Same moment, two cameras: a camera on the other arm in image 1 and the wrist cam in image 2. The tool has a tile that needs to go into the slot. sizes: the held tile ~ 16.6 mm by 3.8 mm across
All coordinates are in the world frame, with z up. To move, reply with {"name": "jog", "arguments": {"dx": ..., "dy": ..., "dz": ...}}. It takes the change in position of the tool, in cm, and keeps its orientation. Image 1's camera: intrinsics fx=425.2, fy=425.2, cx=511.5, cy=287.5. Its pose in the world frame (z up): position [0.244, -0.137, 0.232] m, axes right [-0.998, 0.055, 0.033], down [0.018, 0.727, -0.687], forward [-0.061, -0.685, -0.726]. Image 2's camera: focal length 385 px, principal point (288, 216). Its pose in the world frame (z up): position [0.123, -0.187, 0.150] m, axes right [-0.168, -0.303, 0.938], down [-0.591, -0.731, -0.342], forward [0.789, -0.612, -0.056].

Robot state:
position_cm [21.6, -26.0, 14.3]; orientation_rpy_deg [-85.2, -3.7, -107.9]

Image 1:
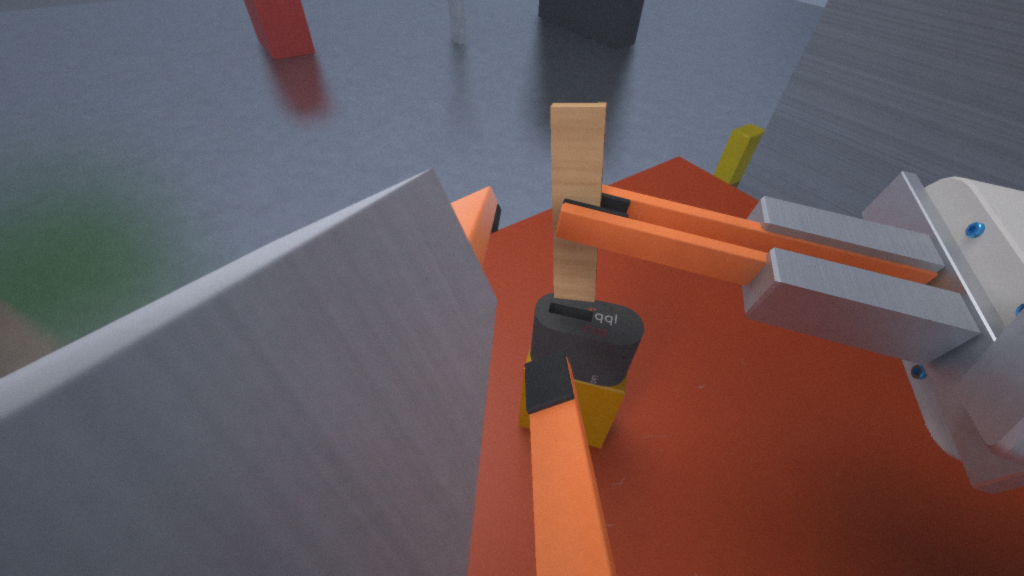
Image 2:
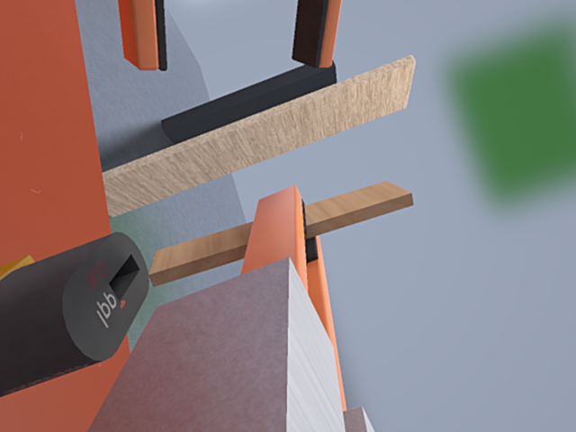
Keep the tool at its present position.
{"name": "jog", "arguments": {"dx": 0.0, "dy": 0.0, "dz": 0.0}}

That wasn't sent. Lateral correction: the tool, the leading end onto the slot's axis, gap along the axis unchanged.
{"name": "jog", "arguments": {"dx": 0.0, "dy": 0.0, "dz": 0.0}}

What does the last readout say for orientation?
[-85.2, -3.7, -107.9]
